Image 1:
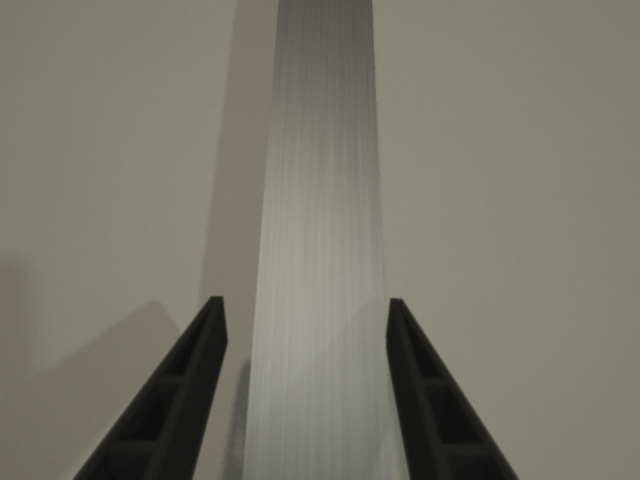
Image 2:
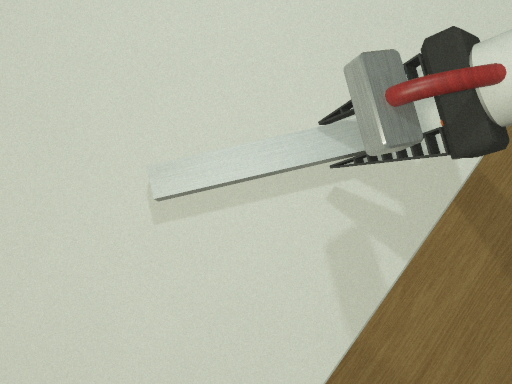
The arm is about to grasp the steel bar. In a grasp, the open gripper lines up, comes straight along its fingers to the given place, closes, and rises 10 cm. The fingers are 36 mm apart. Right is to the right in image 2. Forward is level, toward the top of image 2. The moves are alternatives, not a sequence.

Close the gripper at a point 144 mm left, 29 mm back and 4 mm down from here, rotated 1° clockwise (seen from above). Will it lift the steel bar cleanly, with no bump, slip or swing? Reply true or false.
false

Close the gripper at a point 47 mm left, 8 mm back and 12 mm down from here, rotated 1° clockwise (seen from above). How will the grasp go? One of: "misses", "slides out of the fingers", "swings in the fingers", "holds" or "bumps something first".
holds
